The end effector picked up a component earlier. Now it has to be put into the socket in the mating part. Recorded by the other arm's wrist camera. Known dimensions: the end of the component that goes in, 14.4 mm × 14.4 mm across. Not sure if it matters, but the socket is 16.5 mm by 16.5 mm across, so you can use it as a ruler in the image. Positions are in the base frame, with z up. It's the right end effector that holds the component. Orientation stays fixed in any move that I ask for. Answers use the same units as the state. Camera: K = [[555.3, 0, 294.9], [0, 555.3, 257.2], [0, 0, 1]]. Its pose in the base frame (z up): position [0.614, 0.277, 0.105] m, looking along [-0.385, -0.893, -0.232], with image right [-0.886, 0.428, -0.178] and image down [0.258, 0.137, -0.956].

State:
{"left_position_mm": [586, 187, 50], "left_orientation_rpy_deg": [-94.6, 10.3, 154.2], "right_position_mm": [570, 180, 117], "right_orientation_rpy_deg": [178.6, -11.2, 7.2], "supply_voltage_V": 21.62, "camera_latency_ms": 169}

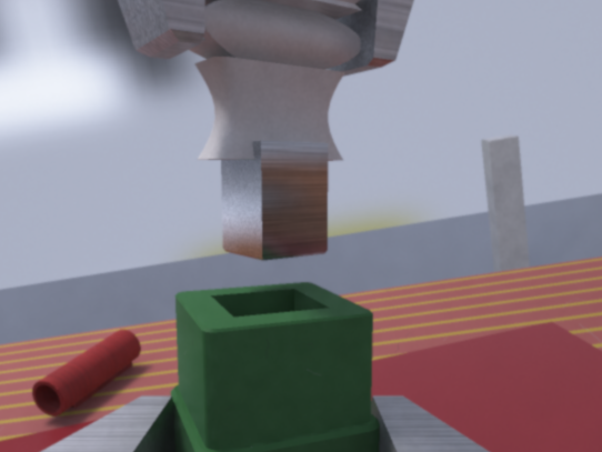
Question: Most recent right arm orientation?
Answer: [178.6, -11.2, 7.2]
